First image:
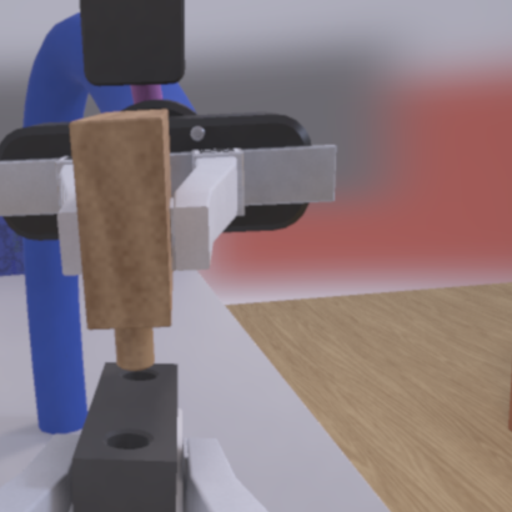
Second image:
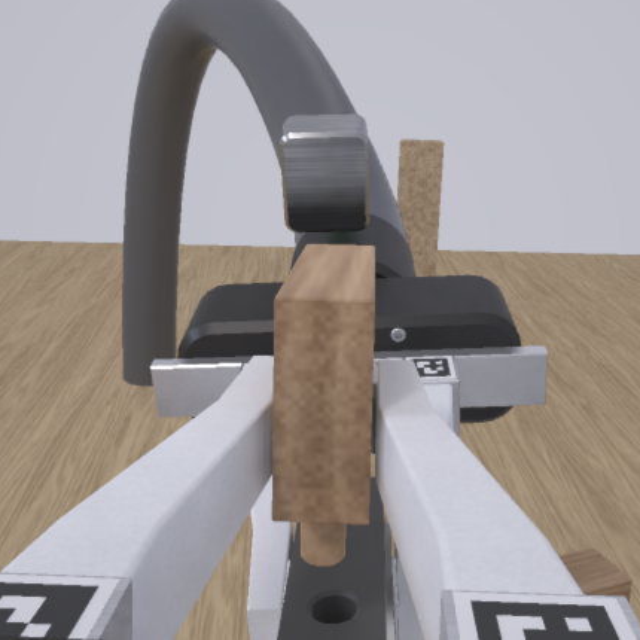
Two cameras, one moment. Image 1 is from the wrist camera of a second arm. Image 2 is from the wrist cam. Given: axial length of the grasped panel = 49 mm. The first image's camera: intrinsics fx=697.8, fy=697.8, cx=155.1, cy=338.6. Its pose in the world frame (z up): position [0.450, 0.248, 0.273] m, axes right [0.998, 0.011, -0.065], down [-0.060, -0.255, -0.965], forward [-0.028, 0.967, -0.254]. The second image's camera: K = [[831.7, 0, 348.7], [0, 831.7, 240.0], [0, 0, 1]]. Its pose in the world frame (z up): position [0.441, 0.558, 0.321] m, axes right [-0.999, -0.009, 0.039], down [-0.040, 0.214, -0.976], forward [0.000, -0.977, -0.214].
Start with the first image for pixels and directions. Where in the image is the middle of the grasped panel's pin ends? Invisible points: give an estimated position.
[140, 332]
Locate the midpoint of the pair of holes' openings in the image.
[134, 402]
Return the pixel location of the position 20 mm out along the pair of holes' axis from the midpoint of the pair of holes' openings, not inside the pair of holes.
[135, 316]
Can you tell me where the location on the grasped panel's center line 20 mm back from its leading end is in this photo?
[135, 248]
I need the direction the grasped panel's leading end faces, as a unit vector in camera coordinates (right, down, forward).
[0.05, 0.94, 0.33]
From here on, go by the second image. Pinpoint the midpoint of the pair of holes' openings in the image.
[338, 545]
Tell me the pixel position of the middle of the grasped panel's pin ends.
[329, 504]
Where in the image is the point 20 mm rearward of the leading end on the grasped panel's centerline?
[331, 408]
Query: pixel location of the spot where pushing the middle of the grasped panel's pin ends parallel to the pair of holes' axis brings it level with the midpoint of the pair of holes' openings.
[332, 568]
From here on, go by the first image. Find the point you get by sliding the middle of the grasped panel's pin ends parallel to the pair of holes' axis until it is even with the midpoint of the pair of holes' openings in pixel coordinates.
[140, 390]
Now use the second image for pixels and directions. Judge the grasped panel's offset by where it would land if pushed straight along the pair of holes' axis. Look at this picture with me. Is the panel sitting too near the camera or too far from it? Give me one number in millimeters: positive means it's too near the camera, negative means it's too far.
+8.2 mm
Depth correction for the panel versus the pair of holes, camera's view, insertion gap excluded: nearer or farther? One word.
farther
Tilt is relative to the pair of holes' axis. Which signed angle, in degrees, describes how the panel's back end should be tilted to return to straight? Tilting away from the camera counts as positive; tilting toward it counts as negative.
-3.7°
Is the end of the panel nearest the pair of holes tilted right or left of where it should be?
left
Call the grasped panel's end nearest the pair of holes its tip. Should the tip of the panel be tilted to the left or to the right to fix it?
The tip should be tilted to the right.
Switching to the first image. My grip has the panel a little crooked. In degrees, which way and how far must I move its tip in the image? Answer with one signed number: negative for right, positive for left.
3.9°
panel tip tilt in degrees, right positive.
3.9
